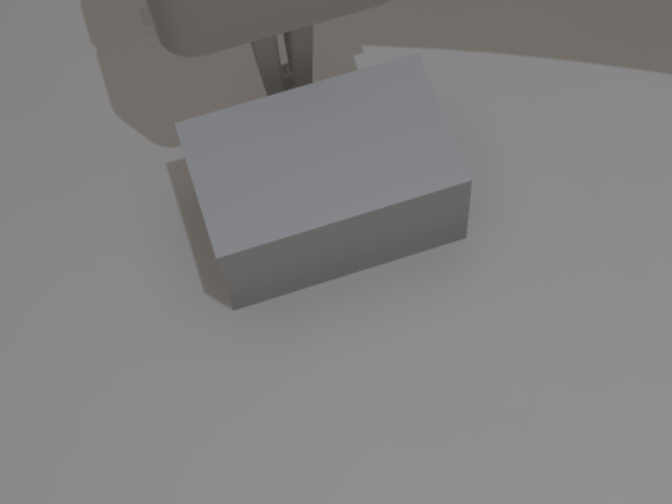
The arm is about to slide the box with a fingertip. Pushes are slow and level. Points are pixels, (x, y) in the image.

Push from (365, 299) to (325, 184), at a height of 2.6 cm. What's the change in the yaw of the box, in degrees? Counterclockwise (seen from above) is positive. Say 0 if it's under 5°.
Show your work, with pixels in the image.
In the image, it goes mostly up.
The center of mass is at (325, 182).
The push's line passes through the center of mass.
Pushing up, through the center of mass, slides it with almost no turn.
Answer: 0
